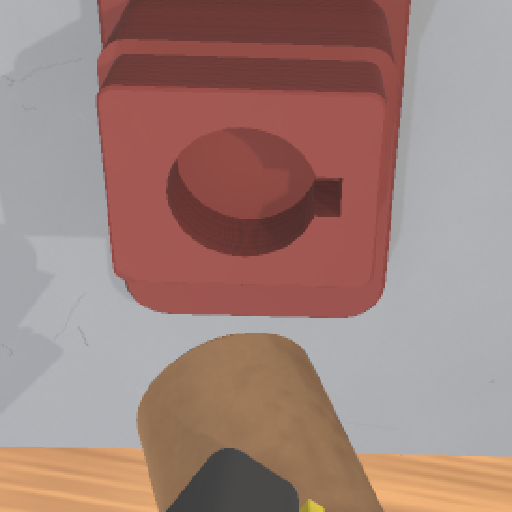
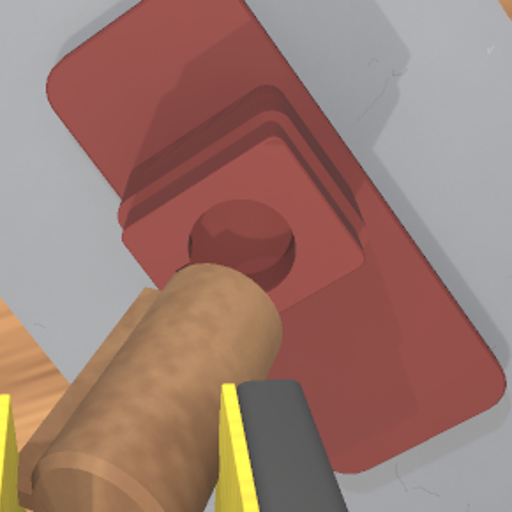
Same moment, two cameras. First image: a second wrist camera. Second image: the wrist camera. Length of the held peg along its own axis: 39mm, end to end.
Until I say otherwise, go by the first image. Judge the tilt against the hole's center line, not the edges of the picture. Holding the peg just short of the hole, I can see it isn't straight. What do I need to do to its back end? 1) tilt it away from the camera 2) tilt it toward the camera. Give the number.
2

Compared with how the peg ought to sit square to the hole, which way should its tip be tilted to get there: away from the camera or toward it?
Away from the camera

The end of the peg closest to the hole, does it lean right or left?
It leans left.

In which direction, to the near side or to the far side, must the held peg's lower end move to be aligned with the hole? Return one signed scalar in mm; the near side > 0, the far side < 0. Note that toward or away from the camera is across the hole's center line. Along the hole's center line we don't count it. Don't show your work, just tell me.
5

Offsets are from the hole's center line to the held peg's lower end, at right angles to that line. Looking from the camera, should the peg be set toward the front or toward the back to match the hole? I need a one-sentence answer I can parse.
It should be set toward the front.

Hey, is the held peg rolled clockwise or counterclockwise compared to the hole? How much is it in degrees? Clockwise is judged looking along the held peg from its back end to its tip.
clockwise, 34°

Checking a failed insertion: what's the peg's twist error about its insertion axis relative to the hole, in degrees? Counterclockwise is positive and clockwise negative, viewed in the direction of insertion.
-34°
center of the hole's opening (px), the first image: (242, 194)
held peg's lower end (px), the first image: (225, 392)
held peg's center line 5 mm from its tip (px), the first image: (239, 431)
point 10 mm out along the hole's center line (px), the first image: (236, 240)
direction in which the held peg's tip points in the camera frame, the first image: [-0.36, -0.54, 0.76]
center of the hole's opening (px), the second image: (241, 249)
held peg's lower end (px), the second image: (223, 313)
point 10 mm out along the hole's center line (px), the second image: (242, 275)
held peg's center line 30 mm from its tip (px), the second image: (133, 466)
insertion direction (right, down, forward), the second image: [0.12, -0.25, 0.96]
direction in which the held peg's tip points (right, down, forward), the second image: [0.45, -0.36, 0.82]
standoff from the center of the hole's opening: 30 mm
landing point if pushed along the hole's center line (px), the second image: (224, 229)
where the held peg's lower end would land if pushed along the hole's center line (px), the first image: (245, 226)
